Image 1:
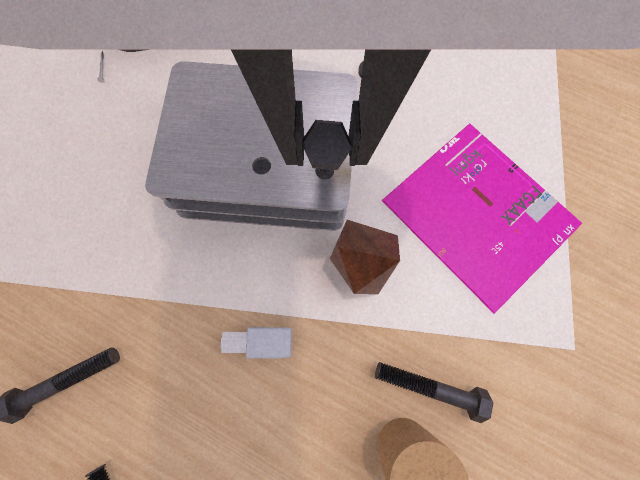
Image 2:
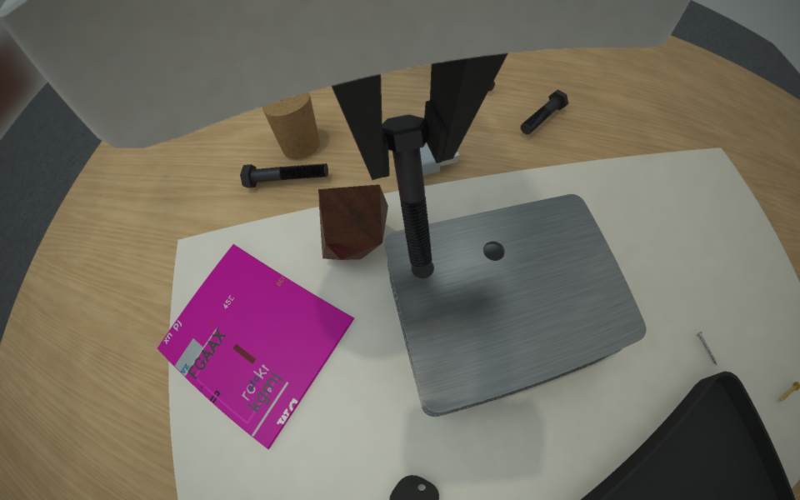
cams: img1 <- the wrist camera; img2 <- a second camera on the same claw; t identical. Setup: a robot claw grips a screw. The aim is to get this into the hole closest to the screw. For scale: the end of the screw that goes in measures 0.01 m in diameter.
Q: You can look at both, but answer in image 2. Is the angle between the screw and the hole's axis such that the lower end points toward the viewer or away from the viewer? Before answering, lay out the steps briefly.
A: Lower end at (421, 260)
50 mm back along its center line: (407, 156)
If it were straight, that would be at (421, 187)
The difference has a component of 37.2 px away from the viewer
At about 2.21 px/mm, that's 37.2 / 2.21 = 16.8 mm
Its tail end leans asin(16.8 / 50) = 20° that way, so its lower end points toward the viewer
Answer: toward
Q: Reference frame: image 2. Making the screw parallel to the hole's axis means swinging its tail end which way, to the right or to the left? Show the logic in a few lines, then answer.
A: Lower end at (421, 260)
50 mm back along its center line: (407, 156)
If it were straight, that would be at (421, 187)
The difference has a component of 16.1 px to the left
At about 2.99 px/mm, that's 16.1 / 2.99 = 5.4 mm
Its tail end leans asin(5.4 / 50) = 6° that way, so its lower end points to the right
Answer: right
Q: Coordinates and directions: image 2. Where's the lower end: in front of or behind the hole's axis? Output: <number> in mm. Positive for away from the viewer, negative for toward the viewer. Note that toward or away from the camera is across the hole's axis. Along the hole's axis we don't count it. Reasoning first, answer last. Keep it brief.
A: Image 2: lower end at (421, 260), hole at (422, 267)
Image 1: lower end at (326, 164), hole at (324, 170)
Let g be the gap along the axis, d the offset away from image 2's camera, and s the offset to the right in image 2
s ≈ -0.8 mm
In image 2 it looks 3.2 mm out along the axis: 0.44 g + 0.9 d = 3.2
In image 1 it looks 3.4 mm out along the axis: 0.43 g - 0.85 d + 0.29 s = 3.4
Solving: g = 7.9 mm, d = -0.3 mm
Answer: -0.3
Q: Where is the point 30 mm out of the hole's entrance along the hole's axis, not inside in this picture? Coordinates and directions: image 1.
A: (325, 142)
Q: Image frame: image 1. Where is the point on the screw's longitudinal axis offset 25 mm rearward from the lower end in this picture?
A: (326, 158)
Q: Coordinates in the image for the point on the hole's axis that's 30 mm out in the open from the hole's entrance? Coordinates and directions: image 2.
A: (423, 233)
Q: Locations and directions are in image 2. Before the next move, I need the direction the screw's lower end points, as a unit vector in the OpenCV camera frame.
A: [0.13, 0.75, 0.65]
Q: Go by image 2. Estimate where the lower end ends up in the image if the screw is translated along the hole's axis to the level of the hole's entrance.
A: (420, 268)
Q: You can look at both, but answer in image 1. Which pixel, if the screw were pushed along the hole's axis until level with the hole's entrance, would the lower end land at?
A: (326, 170)
